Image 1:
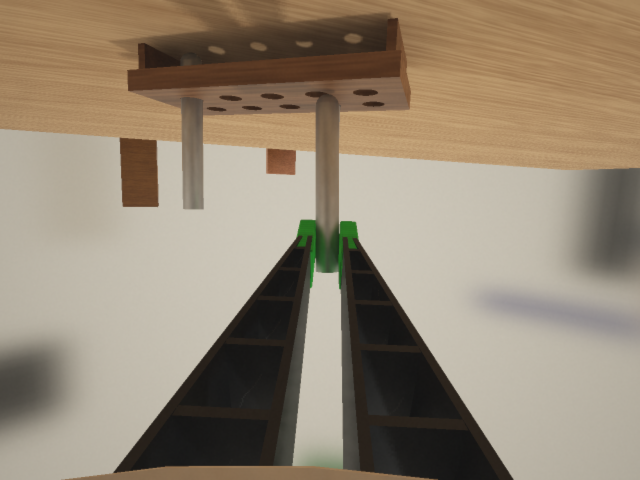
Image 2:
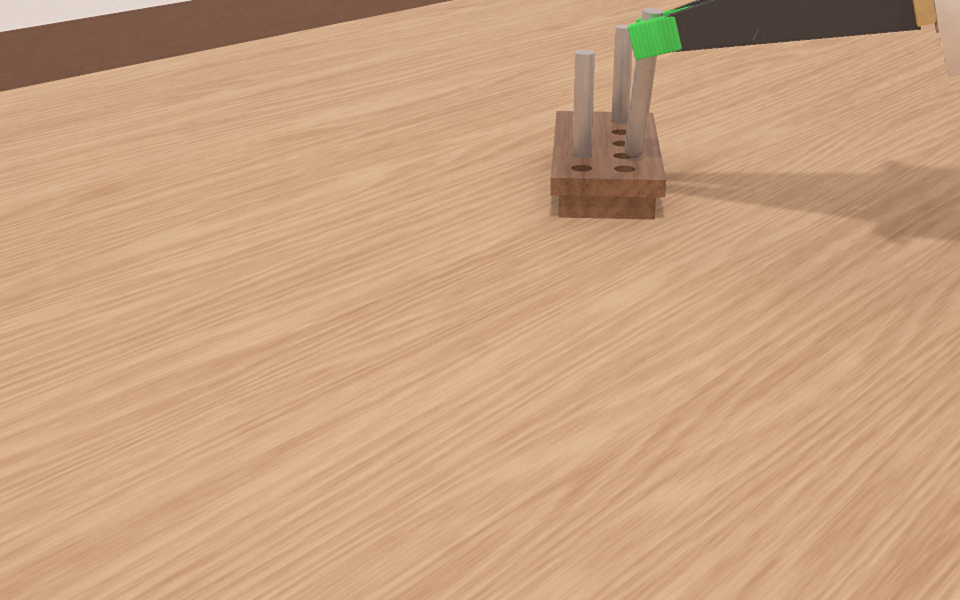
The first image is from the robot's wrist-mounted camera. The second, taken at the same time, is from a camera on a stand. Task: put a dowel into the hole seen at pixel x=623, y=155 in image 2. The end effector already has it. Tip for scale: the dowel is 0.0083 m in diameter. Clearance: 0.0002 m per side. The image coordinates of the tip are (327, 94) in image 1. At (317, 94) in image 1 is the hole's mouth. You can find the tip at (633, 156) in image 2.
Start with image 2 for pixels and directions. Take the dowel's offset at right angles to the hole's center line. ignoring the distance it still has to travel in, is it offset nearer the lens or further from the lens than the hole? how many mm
nearer the lens, 5 mm
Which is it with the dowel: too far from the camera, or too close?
Too close to the camera, 5 mm.
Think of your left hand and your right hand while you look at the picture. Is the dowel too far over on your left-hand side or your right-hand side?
It's too far over on the right-hand side.
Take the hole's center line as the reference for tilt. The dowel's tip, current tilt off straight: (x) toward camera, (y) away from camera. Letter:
y
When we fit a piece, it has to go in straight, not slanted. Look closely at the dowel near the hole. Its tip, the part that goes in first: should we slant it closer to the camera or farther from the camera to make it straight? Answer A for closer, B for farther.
A
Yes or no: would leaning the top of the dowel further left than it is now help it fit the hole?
yes
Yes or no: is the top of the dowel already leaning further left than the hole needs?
no
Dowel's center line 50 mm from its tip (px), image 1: (327, 238)
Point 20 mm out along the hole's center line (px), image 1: (315, 151)
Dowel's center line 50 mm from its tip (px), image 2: (648, 39)
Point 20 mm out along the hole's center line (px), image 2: (625, 109)
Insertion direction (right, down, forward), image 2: [0.01, 0.91, 0.42]
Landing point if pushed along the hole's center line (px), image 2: (632, 159)
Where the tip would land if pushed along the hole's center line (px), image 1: (327, 91)
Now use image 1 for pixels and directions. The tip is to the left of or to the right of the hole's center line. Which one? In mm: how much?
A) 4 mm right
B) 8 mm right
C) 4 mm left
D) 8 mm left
A
